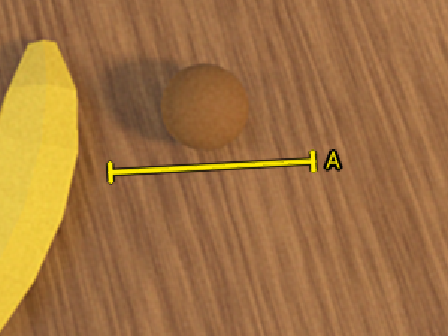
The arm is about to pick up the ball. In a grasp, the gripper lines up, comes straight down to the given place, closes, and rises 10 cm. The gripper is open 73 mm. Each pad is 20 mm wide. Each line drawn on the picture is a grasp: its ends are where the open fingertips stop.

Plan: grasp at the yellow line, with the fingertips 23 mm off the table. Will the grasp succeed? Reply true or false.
false
